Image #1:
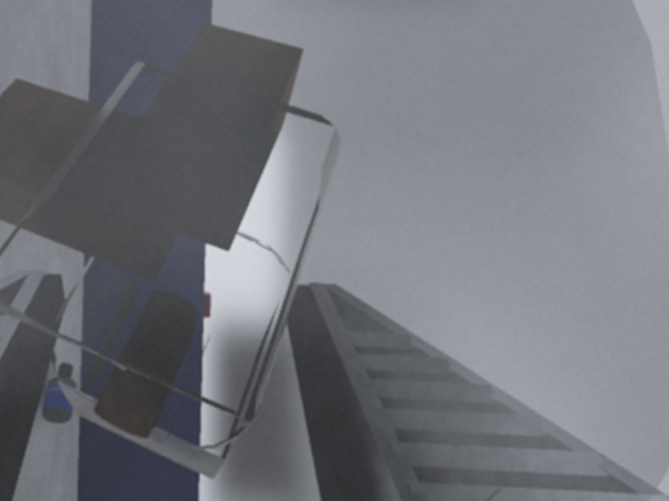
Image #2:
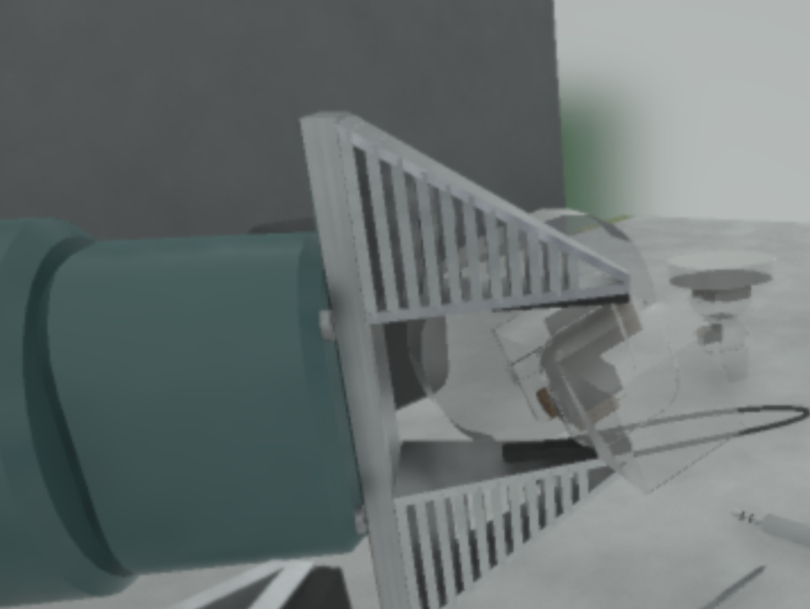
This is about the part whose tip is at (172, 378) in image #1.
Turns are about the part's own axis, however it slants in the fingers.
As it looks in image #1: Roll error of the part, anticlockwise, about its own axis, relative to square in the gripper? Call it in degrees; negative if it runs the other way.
-21
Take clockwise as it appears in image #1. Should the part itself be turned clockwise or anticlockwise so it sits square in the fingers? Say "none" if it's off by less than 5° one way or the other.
anticlockwise
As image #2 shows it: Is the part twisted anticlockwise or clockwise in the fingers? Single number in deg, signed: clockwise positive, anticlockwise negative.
-21
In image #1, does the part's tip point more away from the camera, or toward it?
away
